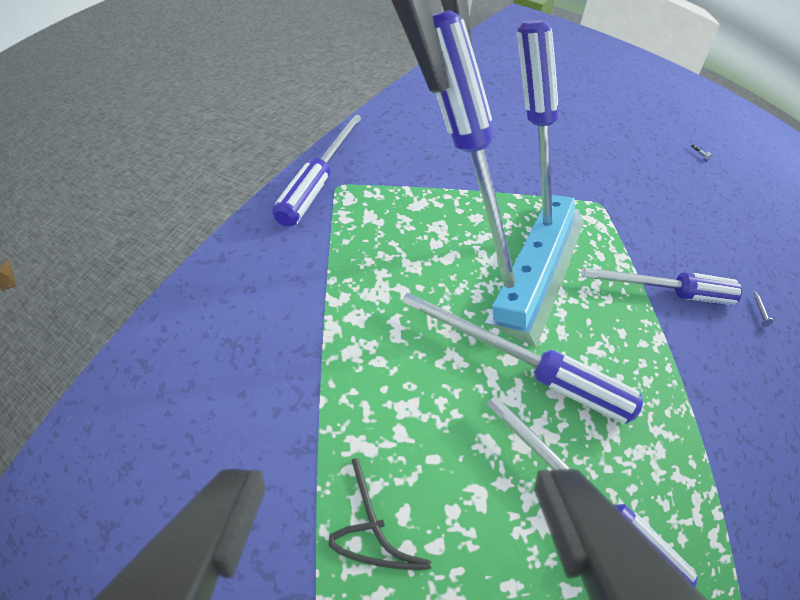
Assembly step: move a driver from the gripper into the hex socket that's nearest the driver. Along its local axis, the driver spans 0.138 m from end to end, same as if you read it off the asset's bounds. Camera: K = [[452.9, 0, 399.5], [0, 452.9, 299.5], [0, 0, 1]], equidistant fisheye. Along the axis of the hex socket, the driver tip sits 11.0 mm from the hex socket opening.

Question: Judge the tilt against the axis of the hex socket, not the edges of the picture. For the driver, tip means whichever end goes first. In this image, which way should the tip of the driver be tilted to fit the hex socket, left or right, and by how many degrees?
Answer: Left, 7 degrees

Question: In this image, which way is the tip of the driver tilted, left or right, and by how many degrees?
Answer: Right, 7 degrees

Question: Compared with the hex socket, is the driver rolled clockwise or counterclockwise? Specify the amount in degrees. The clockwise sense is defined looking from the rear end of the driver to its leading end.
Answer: Unclear from this view: probably between 5 degrees clockwise and 25 degrees counterclockwise. A closer look or another angle would help.

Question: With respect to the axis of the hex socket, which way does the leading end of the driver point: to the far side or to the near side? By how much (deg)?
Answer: 3 degrees to the near side

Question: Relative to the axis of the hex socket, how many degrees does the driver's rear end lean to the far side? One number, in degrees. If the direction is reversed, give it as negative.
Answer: 3

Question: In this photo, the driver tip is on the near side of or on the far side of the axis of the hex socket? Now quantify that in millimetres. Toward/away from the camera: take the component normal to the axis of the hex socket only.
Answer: 3 mm to the near side

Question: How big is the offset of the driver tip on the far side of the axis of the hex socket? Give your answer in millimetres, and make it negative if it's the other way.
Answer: -3

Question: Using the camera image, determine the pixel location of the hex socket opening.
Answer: x=512, y=296

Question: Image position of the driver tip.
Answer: x=510, y=285

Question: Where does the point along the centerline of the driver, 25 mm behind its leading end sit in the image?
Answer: x=501, y=246

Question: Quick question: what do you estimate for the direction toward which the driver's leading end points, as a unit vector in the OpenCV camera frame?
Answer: [0.32, 0.75, 0.58]

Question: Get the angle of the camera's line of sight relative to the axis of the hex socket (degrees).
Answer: 47

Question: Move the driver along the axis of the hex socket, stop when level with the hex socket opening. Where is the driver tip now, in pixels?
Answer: x=511, y=300

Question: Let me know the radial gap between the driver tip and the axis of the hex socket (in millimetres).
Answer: 3
